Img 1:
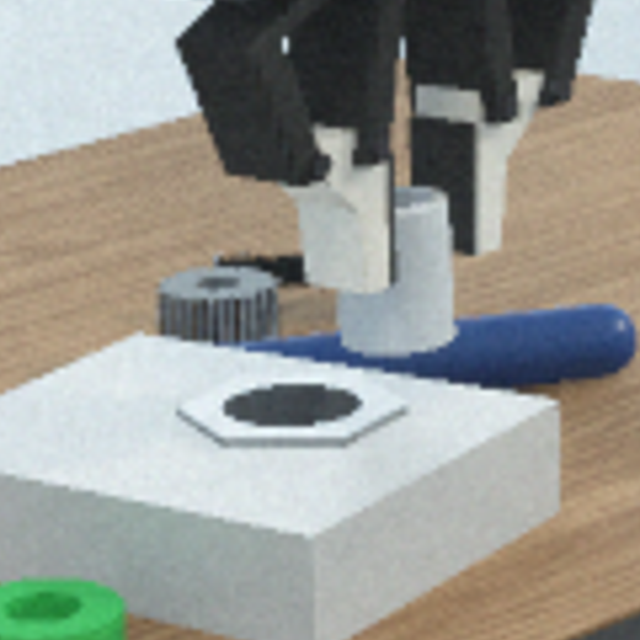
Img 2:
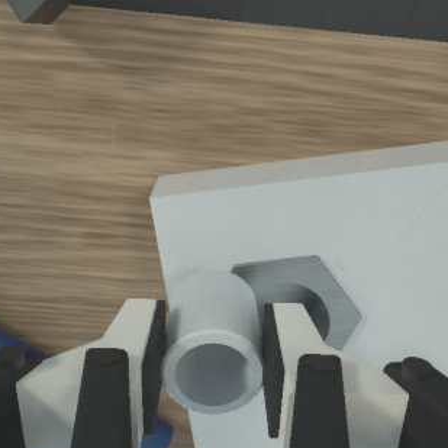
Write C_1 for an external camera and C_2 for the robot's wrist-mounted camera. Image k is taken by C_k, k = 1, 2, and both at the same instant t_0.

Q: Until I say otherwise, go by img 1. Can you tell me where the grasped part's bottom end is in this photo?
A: (397, 338)
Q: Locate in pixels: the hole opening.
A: (291, 405)
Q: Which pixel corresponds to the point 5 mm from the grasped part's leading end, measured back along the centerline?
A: (396, 311)
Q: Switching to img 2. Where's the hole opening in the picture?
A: (281, 325)
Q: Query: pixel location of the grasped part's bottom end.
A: (213, 308)
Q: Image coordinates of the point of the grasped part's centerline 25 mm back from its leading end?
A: (213, 372)
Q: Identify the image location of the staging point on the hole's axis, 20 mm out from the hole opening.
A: (290, 370)
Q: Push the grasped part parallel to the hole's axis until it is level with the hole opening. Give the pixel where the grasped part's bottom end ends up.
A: (214, 289)
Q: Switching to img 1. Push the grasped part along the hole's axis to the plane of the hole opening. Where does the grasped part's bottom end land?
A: (399, 389)
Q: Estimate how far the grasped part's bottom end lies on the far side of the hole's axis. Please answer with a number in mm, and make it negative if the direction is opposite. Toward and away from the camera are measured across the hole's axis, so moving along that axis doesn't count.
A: 6.6
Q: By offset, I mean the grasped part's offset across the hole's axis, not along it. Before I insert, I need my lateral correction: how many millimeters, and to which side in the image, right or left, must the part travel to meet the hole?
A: 19.2 mm, left
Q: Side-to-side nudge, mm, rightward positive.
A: -19.2 mm
